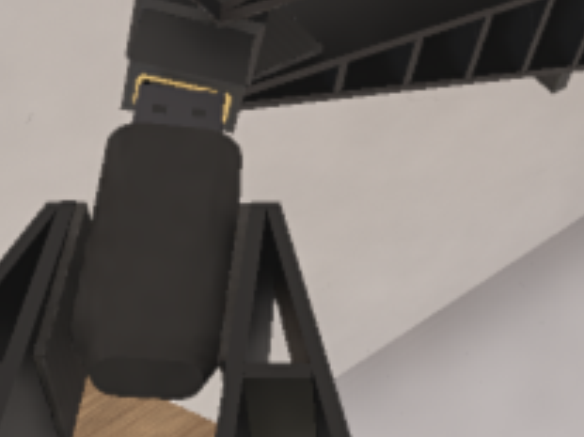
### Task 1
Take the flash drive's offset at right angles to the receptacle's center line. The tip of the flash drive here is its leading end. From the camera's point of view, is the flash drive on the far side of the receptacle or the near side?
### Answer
The near side
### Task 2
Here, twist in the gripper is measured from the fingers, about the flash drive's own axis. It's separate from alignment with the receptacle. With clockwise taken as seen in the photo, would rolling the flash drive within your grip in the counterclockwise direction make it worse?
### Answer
No
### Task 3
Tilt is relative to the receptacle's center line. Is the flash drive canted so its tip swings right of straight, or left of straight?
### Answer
Left
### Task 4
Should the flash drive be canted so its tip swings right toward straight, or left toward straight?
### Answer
Right
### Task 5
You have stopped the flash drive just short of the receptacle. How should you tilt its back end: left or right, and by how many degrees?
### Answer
Left, 2.9°
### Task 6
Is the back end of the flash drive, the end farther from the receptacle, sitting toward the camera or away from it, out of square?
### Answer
Toward the camera
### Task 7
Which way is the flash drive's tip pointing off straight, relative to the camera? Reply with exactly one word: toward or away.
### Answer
away
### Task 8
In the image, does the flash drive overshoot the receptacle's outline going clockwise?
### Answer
No.
